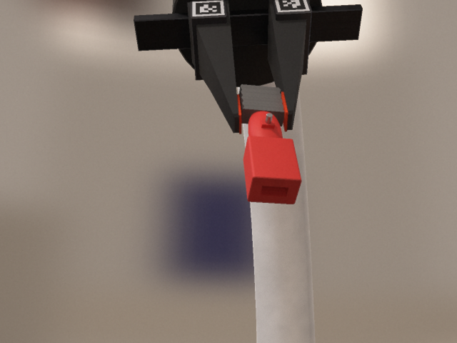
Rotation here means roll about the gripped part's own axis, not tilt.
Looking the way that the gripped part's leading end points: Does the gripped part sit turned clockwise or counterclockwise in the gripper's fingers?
Counterclockwise
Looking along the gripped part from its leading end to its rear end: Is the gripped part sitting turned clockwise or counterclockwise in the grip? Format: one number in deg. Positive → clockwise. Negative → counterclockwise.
9
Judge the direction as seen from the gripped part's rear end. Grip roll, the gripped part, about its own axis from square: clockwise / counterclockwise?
Counterclockwise
